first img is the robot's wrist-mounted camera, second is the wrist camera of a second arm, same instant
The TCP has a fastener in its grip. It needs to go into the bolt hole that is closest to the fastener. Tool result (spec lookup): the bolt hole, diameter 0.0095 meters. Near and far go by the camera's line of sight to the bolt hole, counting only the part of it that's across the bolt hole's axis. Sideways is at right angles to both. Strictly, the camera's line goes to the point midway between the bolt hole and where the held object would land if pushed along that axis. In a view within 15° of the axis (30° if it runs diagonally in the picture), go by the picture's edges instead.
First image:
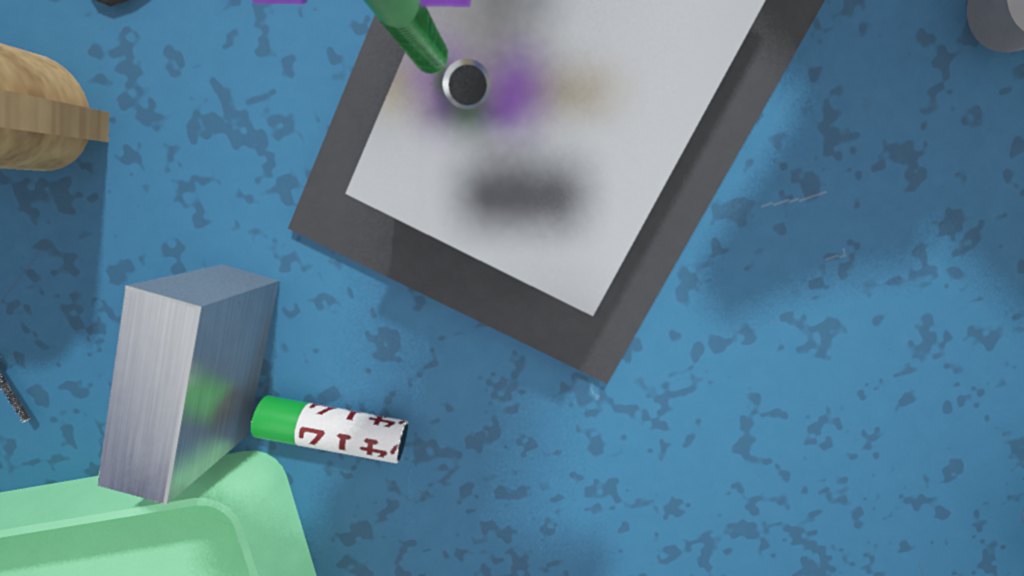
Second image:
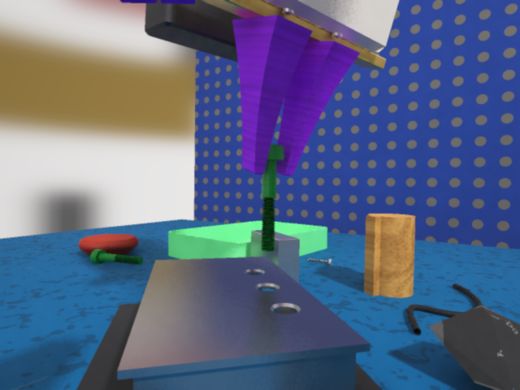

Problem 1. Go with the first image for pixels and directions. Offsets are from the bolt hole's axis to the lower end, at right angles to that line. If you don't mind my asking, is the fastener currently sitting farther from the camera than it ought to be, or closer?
farther

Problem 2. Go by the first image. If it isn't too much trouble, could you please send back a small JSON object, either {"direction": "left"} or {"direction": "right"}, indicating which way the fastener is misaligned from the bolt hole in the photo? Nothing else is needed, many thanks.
{"direction": "left"}

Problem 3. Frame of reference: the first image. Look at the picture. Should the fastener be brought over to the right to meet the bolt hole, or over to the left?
right

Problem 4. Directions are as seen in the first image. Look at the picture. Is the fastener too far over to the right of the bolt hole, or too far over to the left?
left
